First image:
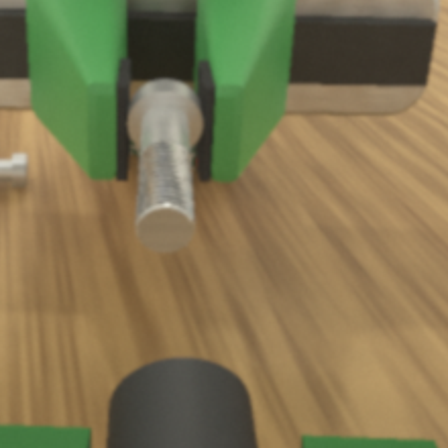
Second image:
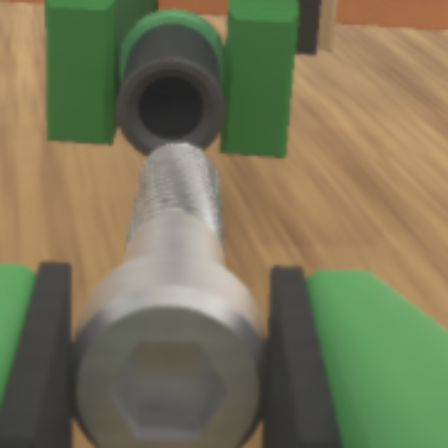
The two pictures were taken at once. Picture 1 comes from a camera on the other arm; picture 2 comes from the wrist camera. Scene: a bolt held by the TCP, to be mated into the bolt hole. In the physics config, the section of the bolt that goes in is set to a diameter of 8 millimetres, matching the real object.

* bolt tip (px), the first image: (165, 230)
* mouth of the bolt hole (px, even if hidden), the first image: (179, 405)
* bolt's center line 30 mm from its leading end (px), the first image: (165, 120)
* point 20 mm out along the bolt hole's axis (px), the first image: (174, 270)
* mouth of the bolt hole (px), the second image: (170, 111)
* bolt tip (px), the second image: (178, 180)
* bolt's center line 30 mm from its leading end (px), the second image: (169, 356)
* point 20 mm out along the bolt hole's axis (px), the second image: (168, 170)
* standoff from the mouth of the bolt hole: 26.2 mm
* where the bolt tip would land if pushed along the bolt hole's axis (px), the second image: (179, 101)
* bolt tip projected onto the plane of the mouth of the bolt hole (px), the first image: (169, 396)
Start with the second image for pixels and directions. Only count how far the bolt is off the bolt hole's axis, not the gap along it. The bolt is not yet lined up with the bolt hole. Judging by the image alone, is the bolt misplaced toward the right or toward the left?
Toward the right
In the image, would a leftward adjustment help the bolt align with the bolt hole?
Yes
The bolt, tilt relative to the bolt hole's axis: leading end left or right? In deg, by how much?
right, 1 degree
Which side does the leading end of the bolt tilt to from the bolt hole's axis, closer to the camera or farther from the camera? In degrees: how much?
farther, 1 degree
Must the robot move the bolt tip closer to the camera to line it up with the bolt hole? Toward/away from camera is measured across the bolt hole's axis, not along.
no
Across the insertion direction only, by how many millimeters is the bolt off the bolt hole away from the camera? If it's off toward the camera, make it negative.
-1.4 mm
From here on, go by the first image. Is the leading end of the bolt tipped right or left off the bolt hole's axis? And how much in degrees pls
left, 1 degree
